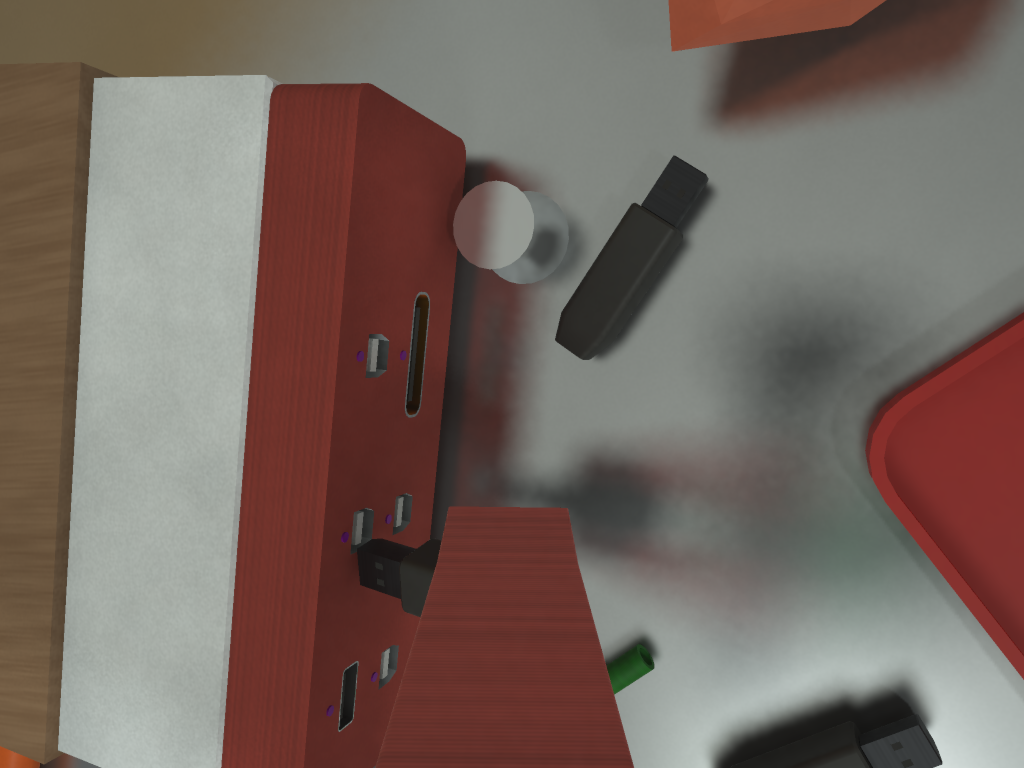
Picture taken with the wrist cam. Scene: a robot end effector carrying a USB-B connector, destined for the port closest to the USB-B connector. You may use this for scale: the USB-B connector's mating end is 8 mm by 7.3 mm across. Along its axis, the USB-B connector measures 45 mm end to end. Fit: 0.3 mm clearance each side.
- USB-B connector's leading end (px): (369, 558)
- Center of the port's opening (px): (362, 529)
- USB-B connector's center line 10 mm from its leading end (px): (409, 571)
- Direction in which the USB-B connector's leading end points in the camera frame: [-0.86, -0.13, 0.50]
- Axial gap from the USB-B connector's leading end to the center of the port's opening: 2 mm
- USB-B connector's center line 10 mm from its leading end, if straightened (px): (414, 568)
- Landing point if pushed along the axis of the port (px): (360, 556)
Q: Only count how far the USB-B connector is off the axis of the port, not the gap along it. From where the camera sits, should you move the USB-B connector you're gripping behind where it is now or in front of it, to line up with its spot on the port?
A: In front
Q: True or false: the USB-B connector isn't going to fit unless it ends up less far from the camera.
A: True
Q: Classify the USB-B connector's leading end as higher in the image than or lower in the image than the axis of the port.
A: Lower
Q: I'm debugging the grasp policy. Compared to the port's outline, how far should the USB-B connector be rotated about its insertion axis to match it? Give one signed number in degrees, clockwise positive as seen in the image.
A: 14°
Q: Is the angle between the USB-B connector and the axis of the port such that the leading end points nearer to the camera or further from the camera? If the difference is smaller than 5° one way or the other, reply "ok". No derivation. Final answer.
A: Further
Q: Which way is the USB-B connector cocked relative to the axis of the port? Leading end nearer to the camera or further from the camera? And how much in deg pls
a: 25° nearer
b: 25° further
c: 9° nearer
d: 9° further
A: d
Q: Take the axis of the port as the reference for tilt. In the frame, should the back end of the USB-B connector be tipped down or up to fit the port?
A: up
